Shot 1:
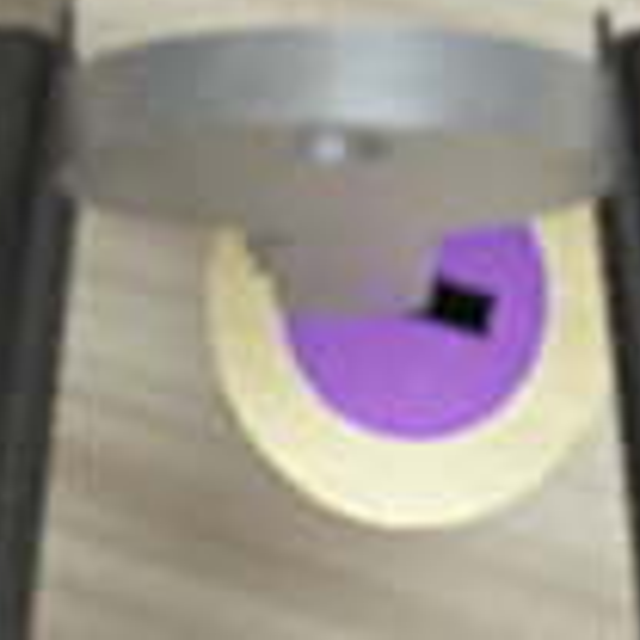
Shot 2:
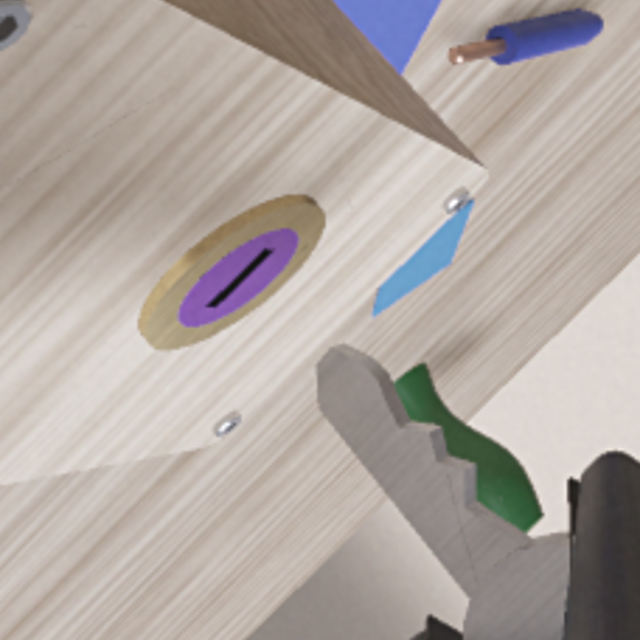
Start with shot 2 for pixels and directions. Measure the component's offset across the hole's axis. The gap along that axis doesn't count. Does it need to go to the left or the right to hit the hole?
left
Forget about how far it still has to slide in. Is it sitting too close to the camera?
Yes
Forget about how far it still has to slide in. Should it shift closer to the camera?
No
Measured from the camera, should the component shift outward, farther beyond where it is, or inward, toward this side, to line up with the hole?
Outward
